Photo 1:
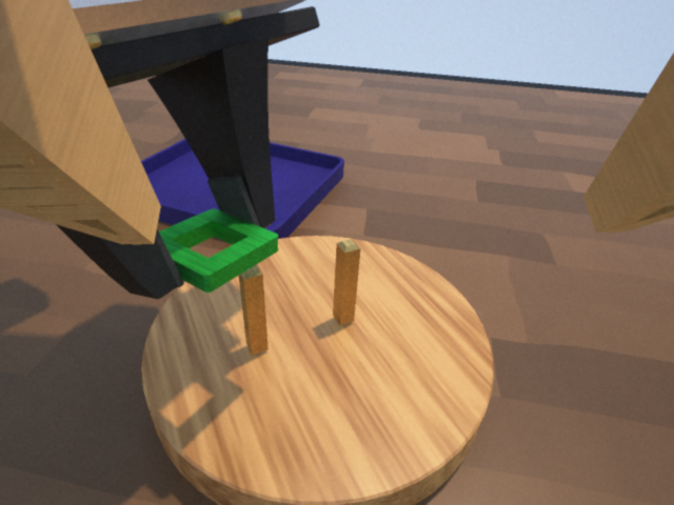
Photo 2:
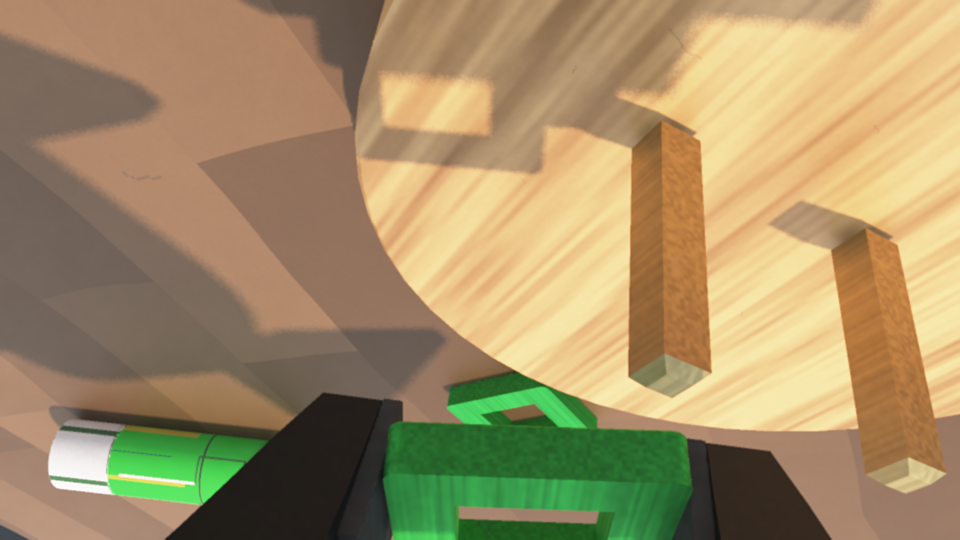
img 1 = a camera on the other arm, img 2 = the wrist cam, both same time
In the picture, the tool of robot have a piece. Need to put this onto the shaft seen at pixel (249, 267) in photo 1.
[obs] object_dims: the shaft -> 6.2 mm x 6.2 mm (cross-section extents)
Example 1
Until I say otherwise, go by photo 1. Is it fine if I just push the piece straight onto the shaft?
No. Swing the piece's rear end 4° towards the camera, pivoting on its leading end. Twist it 29° clockwise, as seen from its rear end. Shift the piece 10.1 mm right and 9.1 mm away from the camera. Then guide it straight on.
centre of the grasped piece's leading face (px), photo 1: (212, 254)
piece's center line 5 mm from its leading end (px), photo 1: (210, 238)
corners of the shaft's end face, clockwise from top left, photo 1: (242, 265), (253, 263), (257, 269), (246, 272)
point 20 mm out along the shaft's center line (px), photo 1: (244, 212)
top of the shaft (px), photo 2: (669, 386)
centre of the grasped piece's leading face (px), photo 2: (530, 490)
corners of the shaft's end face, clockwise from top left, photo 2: (645, 387), (666, 374), (693, 385), (672, 398)
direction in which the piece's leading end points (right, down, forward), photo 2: [0.04, -0.77, 0.63]
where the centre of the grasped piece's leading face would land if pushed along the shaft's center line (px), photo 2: (540, 375)
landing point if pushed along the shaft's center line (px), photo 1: (217, 290)

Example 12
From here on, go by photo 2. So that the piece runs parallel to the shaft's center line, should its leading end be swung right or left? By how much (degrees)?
right, 5°

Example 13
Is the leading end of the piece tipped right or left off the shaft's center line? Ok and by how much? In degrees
left, 5°
